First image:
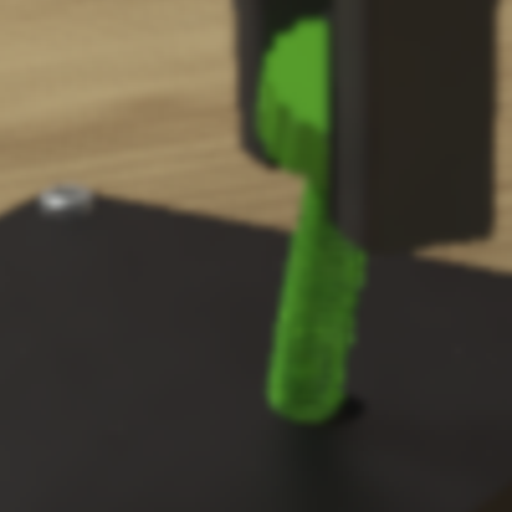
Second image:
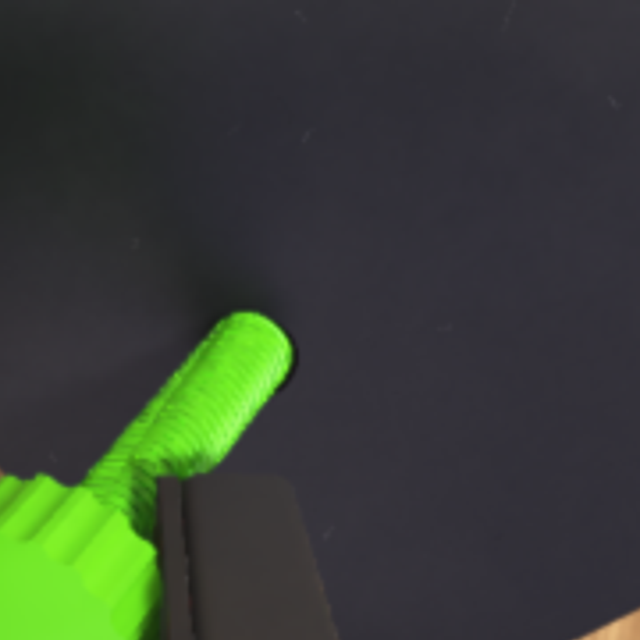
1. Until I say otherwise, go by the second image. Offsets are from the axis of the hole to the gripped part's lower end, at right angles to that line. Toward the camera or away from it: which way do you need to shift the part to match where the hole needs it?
Away
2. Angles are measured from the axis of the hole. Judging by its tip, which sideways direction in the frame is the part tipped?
Right
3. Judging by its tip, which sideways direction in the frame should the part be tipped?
Left
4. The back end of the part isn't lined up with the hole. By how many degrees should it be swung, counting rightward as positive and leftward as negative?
+25.3°
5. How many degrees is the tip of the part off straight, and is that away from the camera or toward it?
6.6°, away from the camera
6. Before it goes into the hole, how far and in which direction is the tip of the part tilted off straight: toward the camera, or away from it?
6.6° away from the camera
